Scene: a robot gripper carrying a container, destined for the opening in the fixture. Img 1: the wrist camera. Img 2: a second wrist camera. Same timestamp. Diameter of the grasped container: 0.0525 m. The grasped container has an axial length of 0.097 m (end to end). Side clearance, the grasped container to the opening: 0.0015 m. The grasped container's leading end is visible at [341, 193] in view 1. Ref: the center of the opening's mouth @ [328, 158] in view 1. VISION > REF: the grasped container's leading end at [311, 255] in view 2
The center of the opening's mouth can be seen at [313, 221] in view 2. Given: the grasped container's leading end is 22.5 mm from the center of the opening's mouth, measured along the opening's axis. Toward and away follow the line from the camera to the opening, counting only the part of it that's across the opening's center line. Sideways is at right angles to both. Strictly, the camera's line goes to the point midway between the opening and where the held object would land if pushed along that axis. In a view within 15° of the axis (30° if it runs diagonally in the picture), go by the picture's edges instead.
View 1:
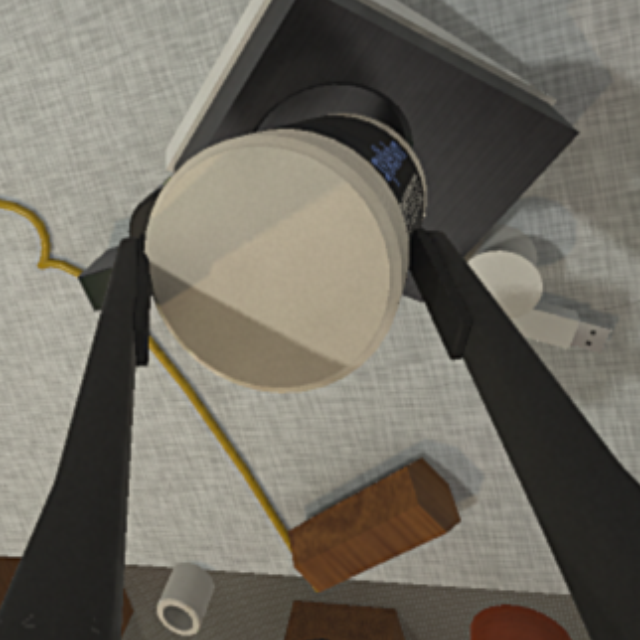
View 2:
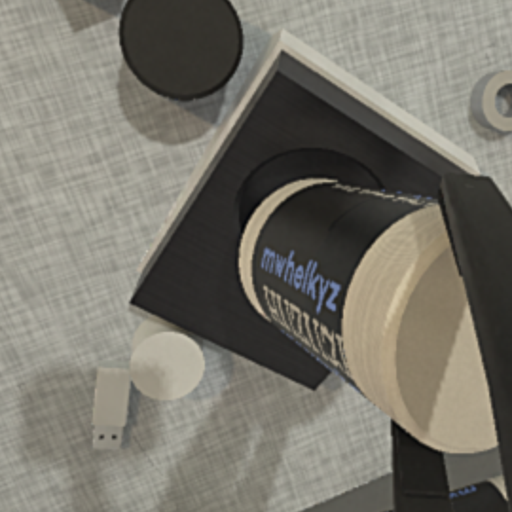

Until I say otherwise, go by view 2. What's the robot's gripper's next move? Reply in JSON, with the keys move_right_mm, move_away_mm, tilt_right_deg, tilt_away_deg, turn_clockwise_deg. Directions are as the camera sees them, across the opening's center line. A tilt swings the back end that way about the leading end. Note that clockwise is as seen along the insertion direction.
{"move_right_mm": -0.1, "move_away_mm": -0.1, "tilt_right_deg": -24, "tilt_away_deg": 23, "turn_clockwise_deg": 0}
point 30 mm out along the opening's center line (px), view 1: [346, 207]
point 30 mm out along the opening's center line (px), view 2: [310, 267]
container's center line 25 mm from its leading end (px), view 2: [343, 269]
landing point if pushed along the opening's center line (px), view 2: [313, 221]
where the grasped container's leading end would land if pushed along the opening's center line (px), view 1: [328, 158]
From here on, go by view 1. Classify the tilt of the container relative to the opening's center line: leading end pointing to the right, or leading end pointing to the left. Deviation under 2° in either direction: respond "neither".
right
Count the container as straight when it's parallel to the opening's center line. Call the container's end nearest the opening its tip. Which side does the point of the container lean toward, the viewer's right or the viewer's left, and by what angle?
The viewer's right, 12°
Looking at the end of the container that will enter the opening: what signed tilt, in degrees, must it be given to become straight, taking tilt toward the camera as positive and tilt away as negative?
31°
